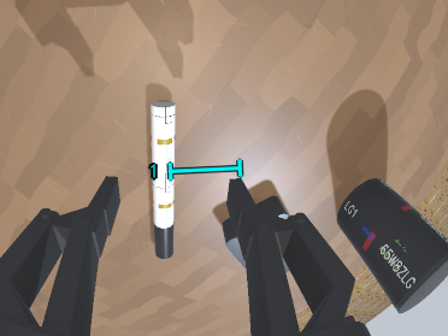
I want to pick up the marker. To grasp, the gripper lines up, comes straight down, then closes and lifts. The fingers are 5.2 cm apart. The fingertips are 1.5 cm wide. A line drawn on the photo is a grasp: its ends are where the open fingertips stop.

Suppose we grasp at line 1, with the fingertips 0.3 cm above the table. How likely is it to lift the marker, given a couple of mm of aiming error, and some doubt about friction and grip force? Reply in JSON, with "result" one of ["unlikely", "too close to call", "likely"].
{"result": "unlikely"}
